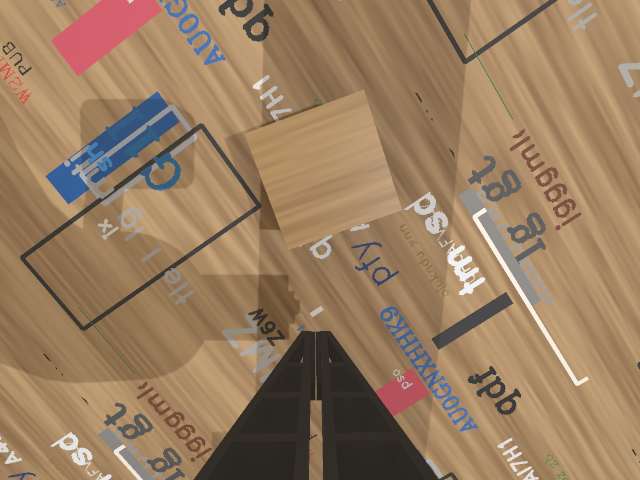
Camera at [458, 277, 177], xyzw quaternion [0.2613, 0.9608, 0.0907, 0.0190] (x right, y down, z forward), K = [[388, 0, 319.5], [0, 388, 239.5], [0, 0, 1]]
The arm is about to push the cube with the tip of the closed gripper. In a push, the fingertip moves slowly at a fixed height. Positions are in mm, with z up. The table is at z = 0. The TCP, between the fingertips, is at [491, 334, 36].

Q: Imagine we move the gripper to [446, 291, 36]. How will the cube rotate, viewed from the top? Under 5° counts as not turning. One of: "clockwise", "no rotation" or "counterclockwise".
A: counterclockwise

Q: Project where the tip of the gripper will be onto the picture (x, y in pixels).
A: [364, 184]

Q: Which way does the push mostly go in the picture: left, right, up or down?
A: up

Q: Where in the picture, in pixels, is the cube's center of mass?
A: [323, 172]

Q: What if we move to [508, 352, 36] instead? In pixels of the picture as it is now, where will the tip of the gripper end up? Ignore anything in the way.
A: [303, 395]

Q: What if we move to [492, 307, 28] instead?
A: [280, 275]

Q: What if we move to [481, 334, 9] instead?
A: [335, 302]
